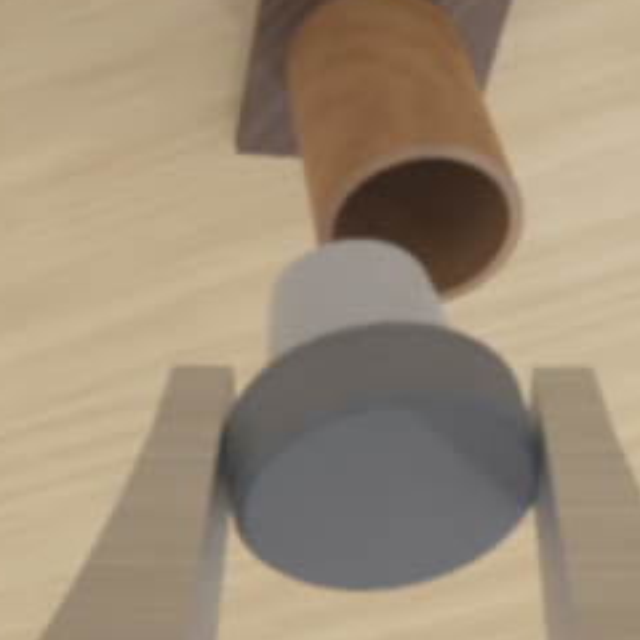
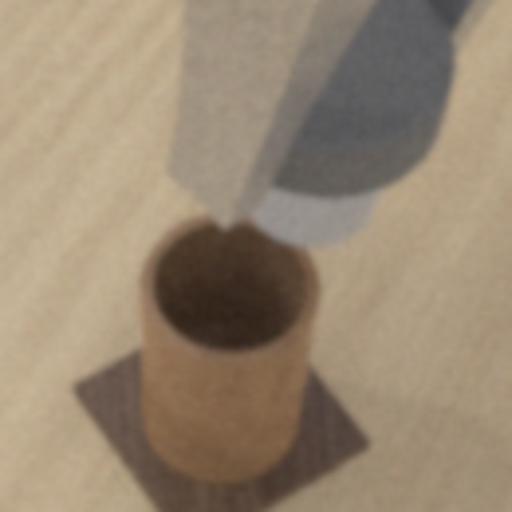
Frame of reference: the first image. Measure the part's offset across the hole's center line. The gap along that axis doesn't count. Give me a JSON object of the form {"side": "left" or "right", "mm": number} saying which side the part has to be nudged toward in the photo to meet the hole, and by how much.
{"side": "right", "mm": 9.5}
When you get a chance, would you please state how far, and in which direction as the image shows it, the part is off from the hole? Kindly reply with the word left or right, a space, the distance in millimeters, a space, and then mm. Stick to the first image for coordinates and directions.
left 9.5 mm
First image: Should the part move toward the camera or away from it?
away
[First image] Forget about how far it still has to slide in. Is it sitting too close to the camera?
Yes
